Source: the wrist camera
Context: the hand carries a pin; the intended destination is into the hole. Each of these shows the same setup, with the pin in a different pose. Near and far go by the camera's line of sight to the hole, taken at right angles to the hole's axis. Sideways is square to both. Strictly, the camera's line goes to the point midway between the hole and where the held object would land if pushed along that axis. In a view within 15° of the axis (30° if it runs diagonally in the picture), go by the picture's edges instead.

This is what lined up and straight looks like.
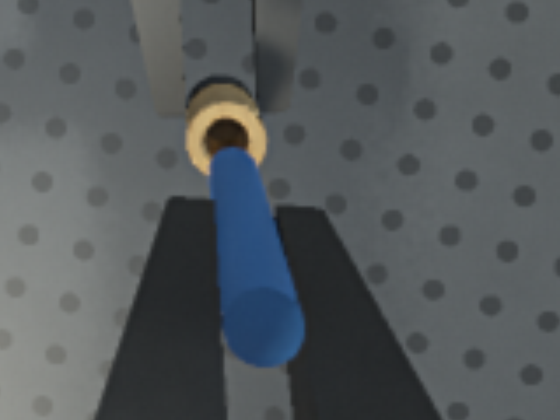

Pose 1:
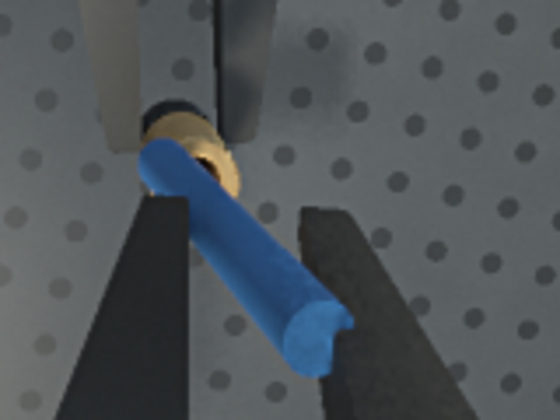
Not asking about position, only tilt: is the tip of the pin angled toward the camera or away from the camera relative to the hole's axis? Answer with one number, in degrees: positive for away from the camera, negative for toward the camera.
-6

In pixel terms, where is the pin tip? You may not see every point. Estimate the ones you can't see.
[161, 162]

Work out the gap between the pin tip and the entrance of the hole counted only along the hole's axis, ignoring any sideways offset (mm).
0.9

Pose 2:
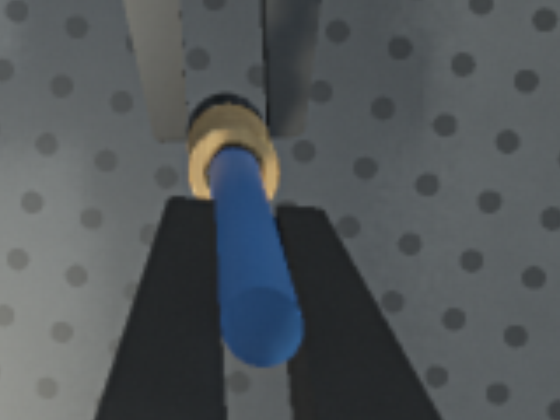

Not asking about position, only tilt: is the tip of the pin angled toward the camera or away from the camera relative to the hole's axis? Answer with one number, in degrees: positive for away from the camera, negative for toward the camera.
0

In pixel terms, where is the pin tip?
[234, 172]

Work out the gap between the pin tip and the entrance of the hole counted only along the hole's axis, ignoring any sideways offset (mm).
0.2

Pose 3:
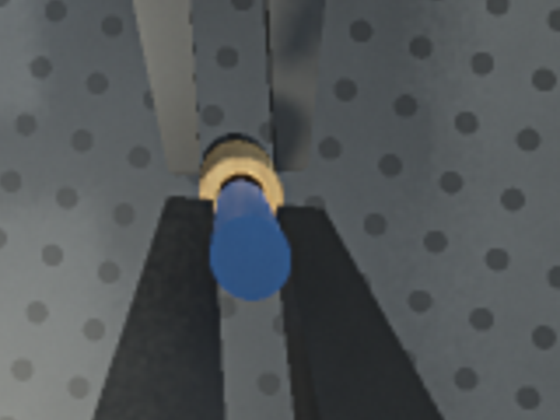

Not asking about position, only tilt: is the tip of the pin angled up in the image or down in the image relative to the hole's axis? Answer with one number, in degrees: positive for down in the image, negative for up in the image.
8

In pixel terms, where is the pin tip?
[241, 207]

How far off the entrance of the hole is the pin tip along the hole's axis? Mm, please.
Unclear when looking along the axis: roughly 5 to 20 mm. A side view would help.

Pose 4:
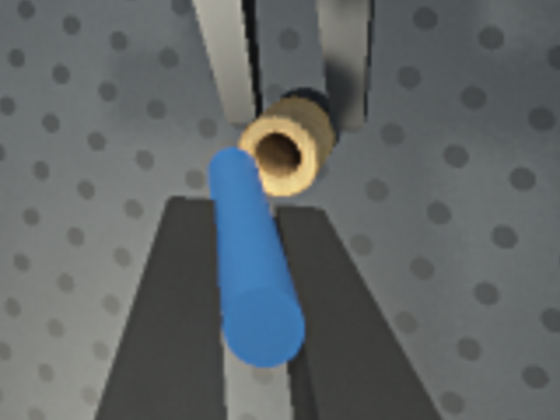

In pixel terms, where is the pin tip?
[233, 172]

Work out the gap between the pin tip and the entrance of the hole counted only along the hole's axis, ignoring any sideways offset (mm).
17.5

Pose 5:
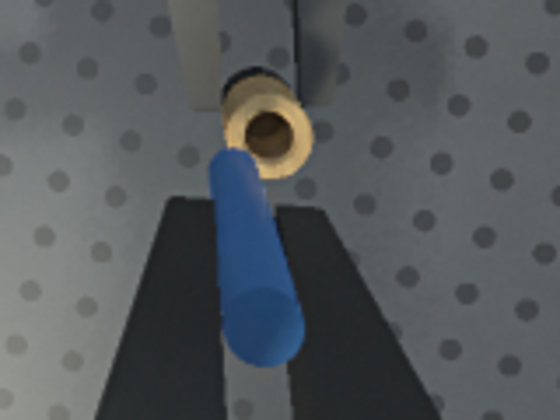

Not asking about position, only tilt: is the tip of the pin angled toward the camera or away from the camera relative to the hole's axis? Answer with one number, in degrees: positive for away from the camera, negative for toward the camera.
0

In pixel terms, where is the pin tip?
[233, 172]

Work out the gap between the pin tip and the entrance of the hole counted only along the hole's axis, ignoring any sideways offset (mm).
8.0

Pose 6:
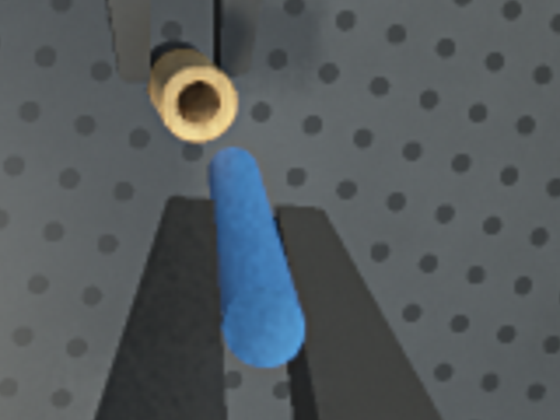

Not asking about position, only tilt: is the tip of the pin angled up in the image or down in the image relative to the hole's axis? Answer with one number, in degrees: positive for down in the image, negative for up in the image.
2

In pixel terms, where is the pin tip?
[233, 172]

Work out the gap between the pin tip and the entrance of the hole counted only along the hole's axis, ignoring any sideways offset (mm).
21.4

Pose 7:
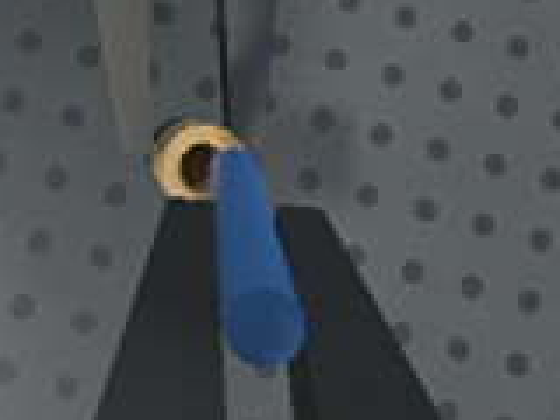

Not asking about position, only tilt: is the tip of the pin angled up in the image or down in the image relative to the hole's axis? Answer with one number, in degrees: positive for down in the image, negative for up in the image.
-11

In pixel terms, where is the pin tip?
[233, 172]

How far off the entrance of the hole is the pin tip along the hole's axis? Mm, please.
Unclear when looking along the axis: roughly 0 to 14 mm. A side view would help.
